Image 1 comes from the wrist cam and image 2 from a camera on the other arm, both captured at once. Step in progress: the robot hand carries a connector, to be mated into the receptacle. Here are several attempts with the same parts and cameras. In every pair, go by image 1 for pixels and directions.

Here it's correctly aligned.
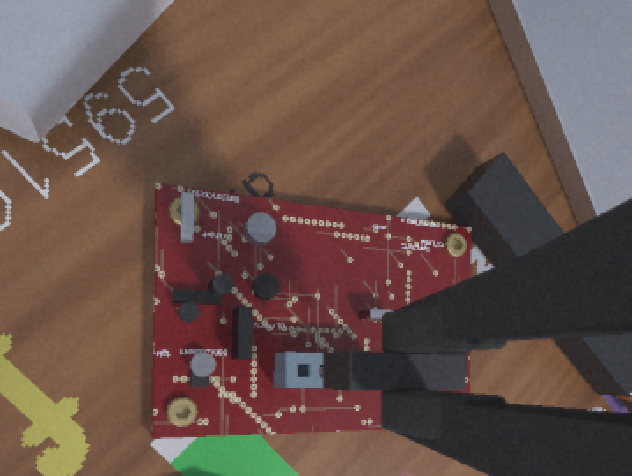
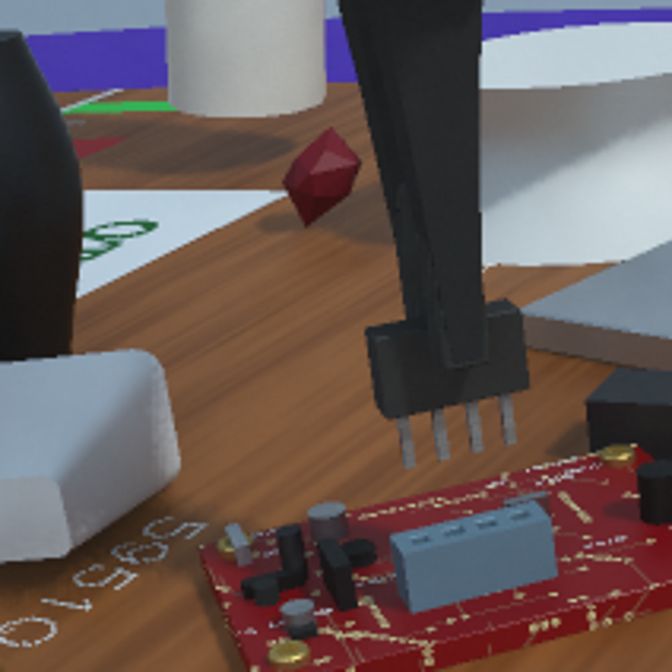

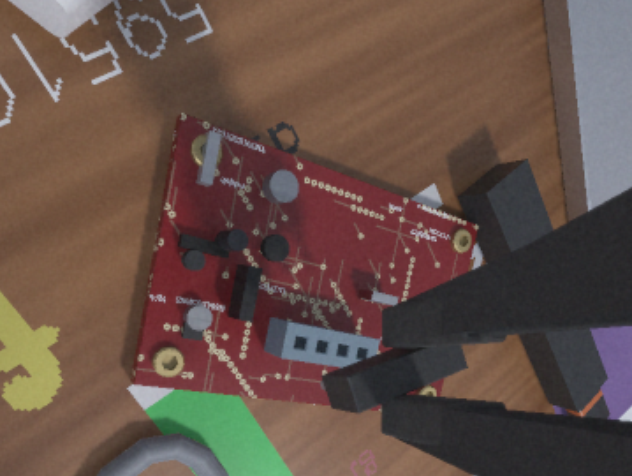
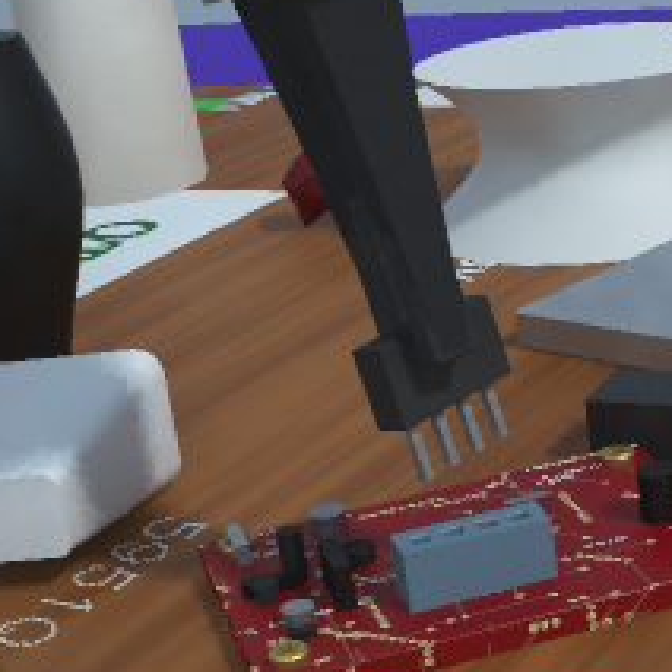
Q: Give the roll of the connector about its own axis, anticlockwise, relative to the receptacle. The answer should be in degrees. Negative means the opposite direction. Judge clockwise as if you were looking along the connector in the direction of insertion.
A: 28

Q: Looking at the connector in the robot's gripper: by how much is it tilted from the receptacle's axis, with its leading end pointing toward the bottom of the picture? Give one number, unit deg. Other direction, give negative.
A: 8

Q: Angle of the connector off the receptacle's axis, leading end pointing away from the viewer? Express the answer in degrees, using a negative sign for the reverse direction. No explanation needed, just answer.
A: 10

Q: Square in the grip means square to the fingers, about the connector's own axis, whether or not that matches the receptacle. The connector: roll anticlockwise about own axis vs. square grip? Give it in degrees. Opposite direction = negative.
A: 20

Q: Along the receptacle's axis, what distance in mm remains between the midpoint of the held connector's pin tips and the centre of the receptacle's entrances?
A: 12.1 mm

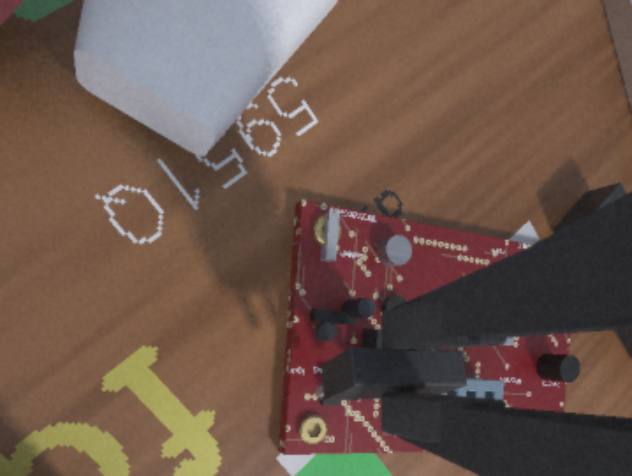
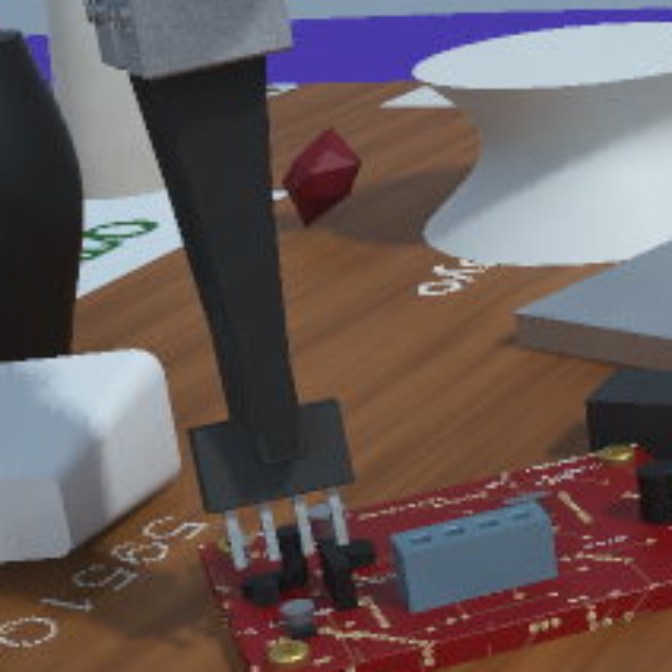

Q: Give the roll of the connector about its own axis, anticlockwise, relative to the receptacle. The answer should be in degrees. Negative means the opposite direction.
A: 2

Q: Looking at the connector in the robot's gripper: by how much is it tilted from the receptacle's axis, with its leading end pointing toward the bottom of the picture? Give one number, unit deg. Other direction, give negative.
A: 17

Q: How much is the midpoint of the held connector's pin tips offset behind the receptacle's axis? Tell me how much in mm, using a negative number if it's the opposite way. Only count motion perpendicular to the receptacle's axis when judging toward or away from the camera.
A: -26.3

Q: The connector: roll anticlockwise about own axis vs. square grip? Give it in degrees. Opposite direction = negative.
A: 0

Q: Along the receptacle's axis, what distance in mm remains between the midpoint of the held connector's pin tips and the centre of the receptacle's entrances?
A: 2.0 mm

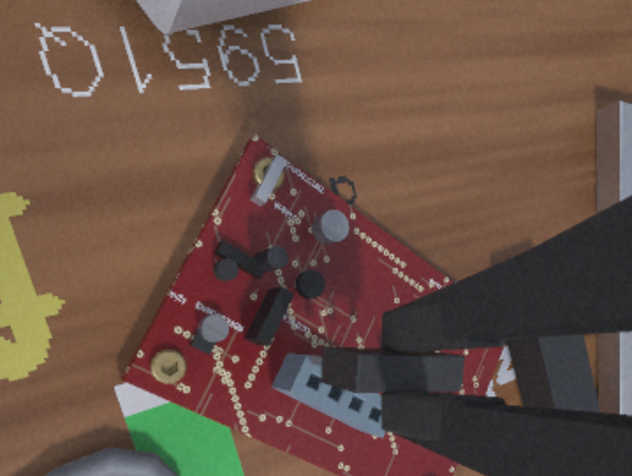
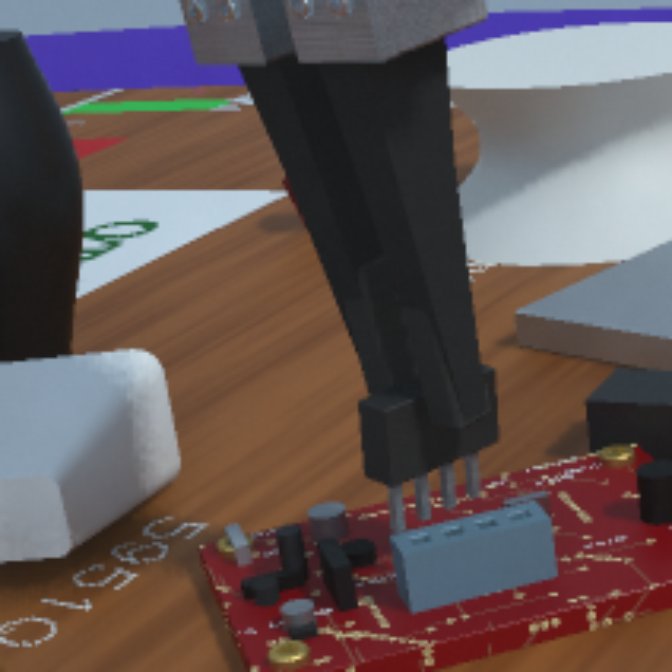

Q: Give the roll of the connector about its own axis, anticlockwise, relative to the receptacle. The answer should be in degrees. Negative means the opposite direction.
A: 25

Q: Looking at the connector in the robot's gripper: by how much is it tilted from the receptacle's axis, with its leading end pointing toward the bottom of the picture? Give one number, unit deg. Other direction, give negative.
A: -3

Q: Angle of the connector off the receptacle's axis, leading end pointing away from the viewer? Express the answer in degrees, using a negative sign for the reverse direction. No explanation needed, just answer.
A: -2

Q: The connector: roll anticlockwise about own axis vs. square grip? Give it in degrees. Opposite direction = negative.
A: 0

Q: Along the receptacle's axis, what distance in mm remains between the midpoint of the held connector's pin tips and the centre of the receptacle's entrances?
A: 0.4 mm
